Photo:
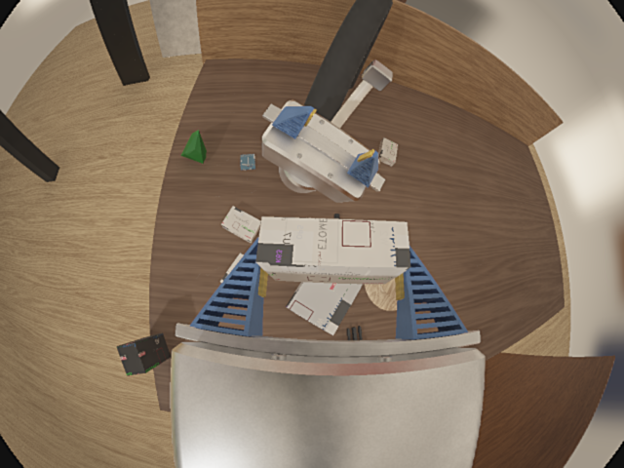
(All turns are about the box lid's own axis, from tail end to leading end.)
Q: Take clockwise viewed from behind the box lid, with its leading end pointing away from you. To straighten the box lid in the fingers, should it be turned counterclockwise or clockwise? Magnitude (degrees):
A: 0°
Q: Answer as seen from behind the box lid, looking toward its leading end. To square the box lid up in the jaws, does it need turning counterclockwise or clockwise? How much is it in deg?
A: 0°
